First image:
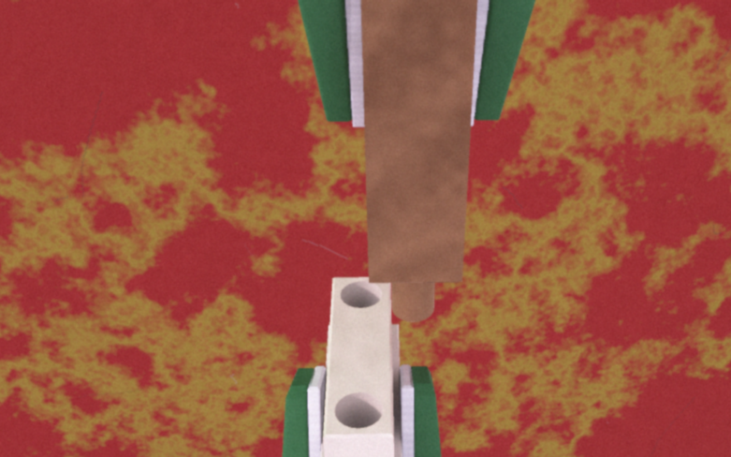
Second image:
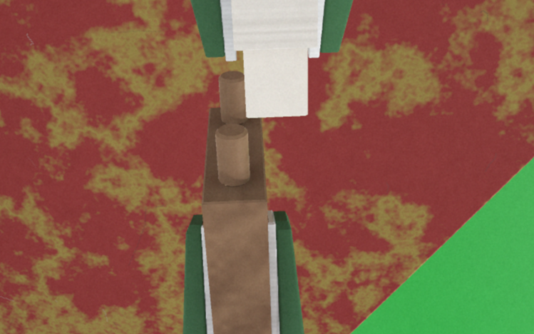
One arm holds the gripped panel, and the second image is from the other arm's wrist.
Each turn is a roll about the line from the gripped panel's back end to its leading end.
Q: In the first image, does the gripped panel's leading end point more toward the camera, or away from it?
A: Away
